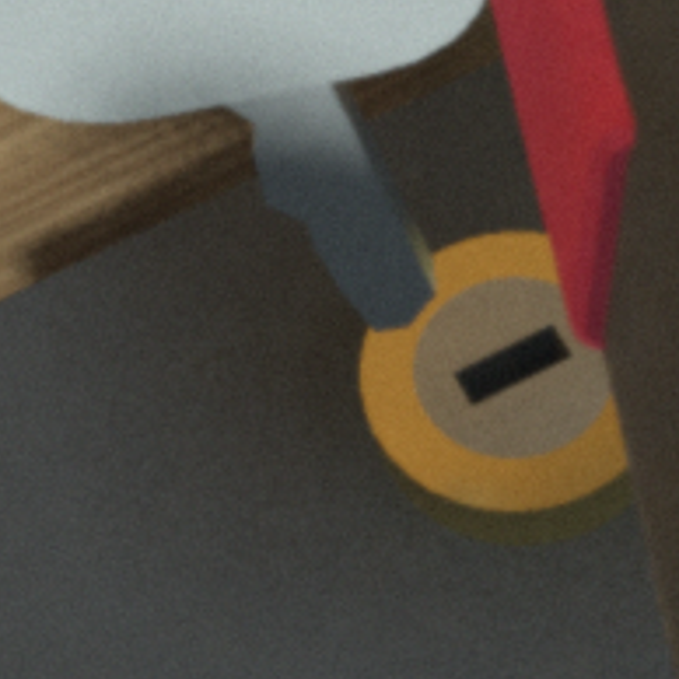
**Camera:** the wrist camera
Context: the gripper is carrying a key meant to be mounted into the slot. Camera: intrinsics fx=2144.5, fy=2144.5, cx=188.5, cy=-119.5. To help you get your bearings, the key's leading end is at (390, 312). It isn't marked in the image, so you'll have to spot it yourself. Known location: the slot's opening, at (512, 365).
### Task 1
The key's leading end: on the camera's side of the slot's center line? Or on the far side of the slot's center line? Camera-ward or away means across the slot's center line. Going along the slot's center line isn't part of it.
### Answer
camera's side
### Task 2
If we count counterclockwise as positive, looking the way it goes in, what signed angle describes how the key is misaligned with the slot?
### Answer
-23°
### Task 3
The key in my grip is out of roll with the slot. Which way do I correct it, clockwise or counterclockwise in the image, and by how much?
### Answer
Counterclockwise, by 23°.
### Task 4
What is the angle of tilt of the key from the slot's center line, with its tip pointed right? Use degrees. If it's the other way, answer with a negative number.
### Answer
7
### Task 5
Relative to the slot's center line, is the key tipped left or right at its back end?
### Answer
left
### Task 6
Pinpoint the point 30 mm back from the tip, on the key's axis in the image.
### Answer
(230, 14)
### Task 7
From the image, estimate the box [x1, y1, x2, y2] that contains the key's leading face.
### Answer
[372, 292, 409, 333]
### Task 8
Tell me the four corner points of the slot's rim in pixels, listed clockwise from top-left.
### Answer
(452, 373), (552, 323), (573, 356), (472, 407)
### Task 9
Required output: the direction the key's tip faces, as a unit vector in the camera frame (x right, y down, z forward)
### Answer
[0.33, 0.63, 0.70]
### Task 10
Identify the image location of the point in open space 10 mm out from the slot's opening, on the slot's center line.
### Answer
(495, 285)
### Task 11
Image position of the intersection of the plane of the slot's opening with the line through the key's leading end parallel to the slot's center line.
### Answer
(422, 418)
